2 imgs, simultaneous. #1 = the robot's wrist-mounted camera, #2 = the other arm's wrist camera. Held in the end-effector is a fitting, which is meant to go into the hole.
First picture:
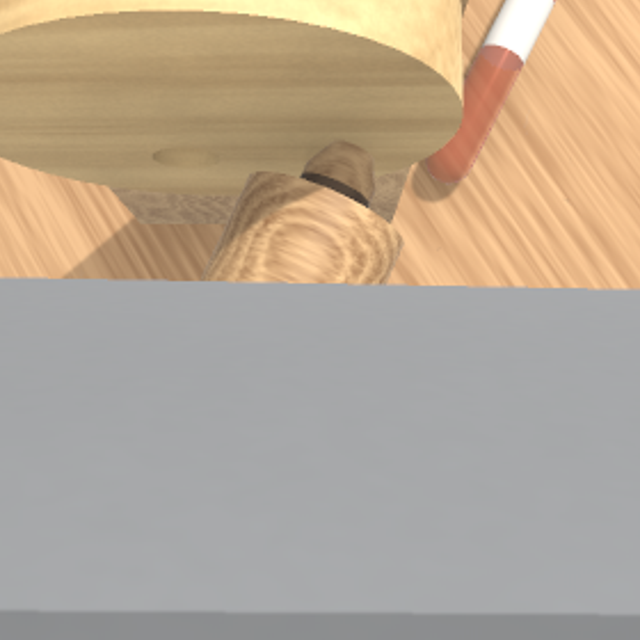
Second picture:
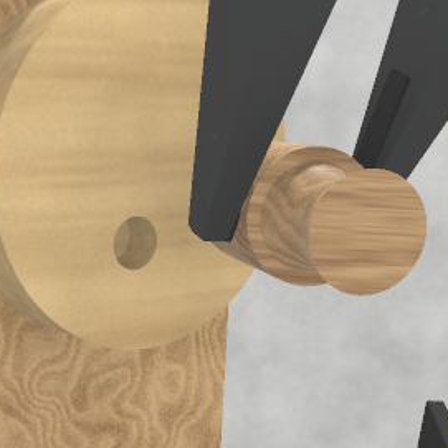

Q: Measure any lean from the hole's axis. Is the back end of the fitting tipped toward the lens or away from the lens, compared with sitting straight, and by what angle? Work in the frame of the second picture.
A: Toward the lens, 23°
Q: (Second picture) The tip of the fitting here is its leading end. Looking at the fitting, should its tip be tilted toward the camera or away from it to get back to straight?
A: toward
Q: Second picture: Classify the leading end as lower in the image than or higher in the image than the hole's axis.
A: higher
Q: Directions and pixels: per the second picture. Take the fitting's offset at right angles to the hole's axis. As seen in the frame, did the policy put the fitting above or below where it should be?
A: Above
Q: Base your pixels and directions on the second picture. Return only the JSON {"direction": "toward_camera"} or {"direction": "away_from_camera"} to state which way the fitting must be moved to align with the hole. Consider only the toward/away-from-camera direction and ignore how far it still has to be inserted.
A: {"direction": "toward_camera"}
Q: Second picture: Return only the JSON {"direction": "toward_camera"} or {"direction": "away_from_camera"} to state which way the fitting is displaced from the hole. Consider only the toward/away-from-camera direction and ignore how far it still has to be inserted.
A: {"direction": "away_from_camera"}
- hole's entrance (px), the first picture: x=186, y=158
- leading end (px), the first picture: x=352, y=151
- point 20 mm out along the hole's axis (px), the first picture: x=182, y=263
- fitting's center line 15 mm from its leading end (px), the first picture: x=317, y=229
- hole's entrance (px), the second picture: x=135, y=243
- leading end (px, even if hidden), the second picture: x=239, y=196
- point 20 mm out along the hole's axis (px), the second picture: x=186, y=255
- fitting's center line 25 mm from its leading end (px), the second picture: x=272, y=206
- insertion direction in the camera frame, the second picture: [-0.56, -0.27, 0.78]
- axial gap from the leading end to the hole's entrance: 2 mm
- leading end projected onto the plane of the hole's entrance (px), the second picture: x=234, y=196
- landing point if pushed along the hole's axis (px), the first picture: x=352, y=139
